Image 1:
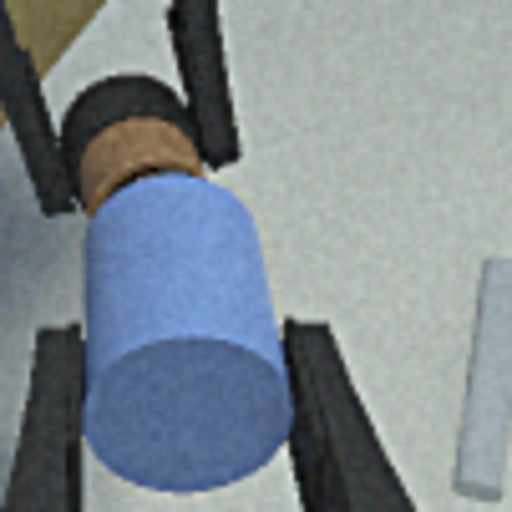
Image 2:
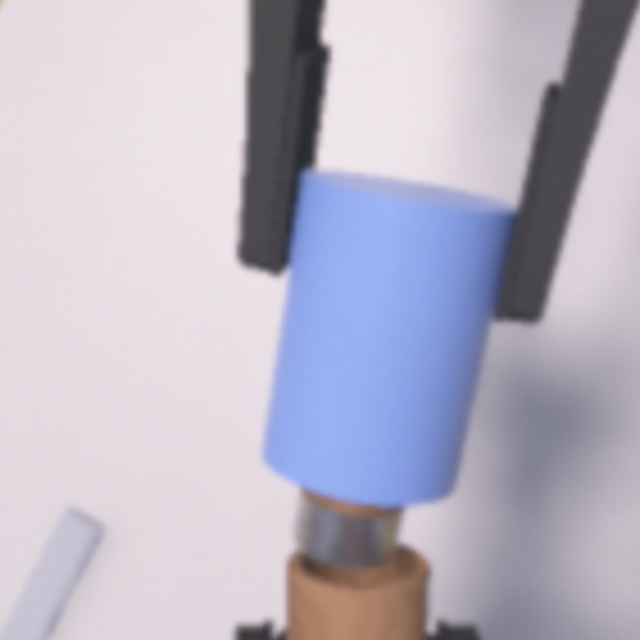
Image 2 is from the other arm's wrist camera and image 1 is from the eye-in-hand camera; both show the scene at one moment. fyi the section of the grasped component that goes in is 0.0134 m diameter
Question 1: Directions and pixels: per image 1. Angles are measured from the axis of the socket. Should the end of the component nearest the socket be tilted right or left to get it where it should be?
left
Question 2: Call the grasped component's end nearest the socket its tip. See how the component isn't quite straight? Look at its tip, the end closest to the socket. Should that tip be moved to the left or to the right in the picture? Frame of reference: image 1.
Left
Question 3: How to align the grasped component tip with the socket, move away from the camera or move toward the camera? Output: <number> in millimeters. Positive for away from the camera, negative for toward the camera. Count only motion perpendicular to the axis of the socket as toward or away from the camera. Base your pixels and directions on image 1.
2
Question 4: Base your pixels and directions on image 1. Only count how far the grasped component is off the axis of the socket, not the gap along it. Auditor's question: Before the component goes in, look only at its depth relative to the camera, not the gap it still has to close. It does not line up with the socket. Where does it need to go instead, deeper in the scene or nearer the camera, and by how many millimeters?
Deeper in the scene, 2 mm
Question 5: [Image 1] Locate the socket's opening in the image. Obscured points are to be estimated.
(153, 212)
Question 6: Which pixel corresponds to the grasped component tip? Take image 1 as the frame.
(167, 207)
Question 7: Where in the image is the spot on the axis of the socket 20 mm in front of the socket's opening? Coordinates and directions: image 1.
(182, 293)
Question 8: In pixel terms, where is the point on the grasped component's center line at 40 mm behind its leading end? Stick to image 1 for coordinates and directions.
(185, 394)
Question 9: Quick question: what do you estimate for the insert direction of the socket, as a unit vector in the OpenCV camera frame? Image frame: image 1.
[-0.18, -0.53, 0.83]
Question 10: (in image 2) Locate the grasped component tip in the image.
(343, 546)
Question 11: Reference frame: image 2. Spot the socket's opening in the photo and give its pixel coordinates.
(358, 561)
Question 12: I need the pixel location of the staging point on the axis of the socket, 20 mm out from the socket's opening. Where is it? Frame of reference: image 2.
(362, 410)
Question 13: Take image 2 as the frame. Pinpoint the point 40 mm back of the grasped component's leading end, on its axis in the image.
(403, 226)
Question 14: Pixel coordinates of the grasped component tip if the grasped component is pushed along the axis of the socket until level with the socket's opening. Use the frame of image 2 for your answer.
(342, 567)
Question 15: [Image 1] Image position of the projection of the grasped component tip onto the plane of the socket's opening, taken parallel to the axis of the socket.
(163, 196)
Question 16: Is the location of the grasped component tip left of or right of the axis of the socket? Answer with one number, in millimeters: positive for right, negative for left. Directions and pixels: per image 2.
-2
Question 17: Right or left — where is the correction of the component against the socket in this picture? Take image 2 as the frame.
Right
